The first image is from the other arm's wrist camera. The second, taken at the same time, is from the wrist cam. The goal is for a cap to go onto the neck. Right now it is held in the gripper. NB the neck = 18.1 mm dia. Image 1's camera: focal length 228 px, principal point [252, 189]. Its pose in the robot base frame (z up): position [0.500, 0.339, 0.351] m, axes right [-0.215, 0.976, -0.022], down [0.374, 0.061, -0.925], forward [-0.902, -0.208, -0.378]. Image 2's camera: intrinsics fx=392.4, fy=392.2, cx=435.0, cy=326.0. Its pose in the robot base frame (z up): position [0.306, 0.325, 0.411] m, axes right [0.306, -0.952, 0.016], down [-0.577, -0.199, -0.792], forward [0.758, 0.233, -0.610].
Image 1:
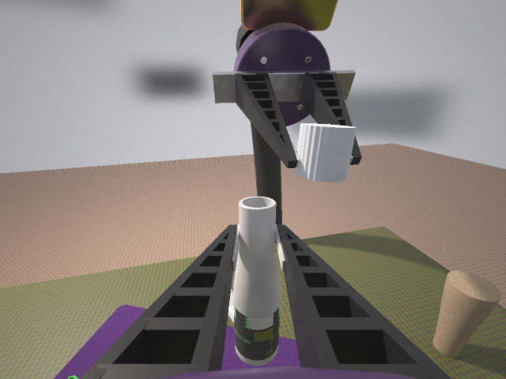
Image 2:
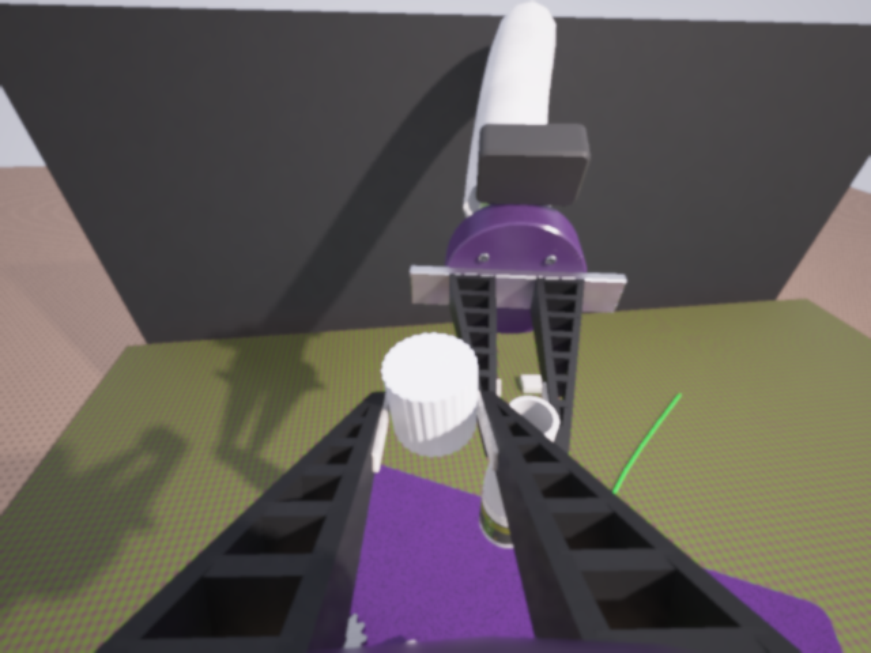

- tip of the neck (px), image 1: [257, 202]
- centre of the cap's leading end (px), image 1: [320, 174]
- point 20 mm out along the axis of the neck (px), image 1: [257, 161]
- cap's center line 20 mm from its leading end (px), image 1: [326, 135]
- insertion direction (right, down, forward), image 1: [0.00, 0.96, 0.29]
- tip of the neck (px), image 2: [531, 416]
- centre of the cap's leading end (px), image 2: [435, 420]
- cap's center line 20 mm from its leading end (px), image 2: [430, 376]
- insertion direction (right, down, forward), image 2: [0.01, 0.73, 0.68]
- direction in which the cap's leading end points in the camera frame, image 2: [0.06, 0.76, 0.64]
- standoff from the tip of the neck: 11.0 mm
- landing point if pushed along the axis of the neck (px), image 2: [435, 438]
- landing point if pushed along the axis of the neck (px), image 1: [318, 194]
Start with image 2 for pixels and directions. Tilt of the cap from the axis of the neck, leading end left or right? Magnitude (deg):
right, 3°
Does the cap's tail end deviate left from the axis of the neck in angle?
yes
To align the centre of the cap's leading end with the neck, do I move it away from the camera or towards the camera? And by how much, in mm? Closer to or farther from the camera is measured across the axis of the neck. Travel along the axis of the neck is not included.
away, 14.8 mm
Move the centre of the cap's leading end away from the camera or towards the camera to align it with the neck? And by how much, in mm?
away, 14.8 mm
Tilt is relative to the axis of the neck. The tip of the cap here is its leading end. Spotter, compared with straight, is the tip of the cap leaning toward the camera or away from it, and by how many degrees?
Toward the camera, 2°
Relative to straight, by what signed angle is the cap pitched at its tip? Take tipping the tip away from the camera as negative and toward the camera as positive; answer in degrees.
+2°
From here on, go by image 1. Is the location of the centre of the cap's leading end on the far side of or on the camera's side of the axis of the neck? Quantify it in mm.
far side, 16.6 mm
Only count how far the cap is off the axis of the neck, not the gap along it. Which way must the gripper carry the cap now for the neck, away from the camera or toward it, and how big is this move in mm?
Toward the camera, 16.6 mm.
